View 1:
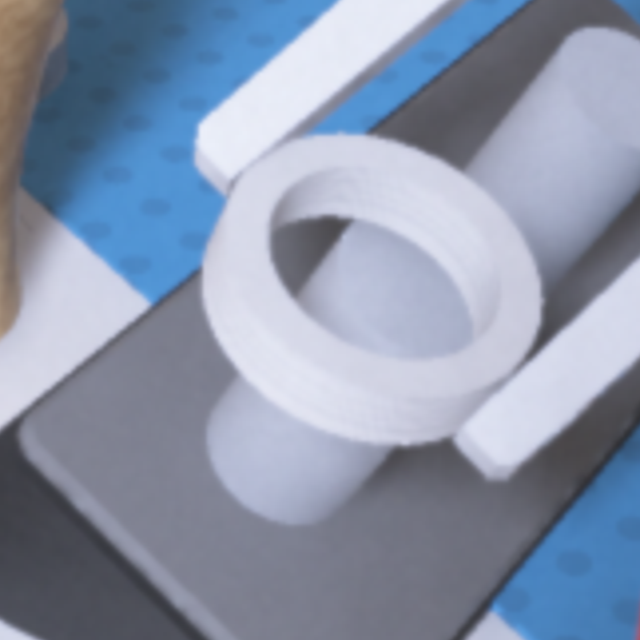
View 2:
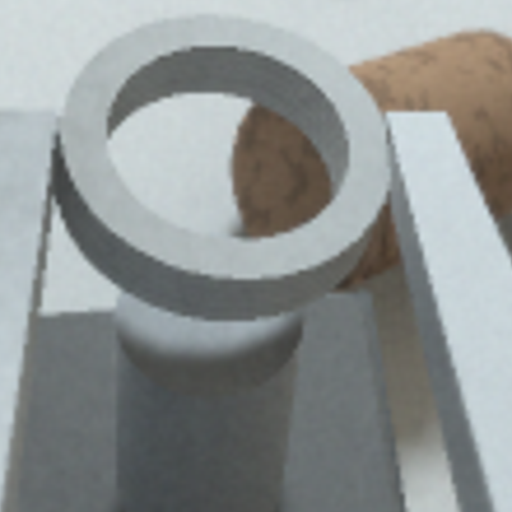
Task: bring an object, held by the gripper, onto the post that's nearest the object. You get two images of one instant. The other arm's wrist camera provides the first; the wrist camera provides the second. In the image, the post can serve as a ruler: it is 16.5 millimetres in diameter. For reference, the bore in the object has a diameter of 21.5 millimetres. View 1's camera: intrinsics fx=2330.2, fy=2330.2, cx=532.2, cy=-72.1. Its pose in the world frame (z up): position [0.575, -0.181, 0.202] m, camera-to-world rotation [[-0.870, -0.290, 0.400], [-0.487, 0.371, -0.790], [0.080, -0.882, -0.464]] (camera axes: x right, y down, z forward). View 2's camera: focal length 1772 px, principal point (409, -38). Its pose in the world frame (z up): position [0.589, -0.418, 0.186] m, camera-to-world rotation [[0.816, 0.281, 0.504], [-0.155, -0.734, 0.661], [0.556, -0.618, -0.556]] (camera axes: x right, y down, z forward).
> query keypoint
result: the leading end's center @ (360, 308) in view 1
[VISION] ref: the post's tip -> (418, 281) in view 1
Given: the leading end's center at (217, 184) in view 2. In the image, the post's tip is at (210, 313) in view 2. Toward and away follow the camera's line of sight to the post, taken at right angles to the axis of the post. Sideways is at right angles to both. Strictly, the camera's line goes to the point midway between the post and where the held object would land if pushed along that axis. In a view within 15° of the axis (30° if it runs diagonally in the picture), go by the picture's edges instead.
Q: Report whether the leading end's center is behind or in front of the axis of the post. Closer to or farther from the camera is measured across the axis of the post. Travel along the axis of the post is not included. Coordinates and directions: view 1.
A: in front
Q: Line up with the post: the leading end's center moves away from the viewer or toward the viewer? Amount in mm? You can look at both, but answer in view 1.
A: away, 10.8 mm
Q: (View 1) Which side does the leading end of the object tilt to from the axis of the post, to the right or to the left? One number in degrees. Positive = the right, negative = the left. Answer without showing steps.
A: 7.4
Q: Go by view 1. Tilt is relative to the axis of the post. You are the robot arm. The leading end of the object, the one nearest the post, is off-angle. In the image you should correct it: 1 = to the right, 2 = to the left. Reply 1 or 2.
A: 2
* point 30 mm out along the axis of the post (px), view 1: (575, 86)
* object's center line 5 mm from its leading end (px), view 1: (379, 272)
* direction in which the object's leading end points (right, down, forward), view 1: [-0.37, 0.72, 0.59]
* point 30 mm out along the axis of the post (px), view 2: (222, 100)
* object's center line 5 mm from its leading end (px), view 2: (226, 150)
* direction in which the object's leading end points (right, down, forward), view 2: [-0.23, 0.69, 0.69]
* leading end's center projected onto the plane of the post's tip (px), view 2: (215, 208)
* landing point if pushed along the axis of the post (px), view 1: (342, 331)
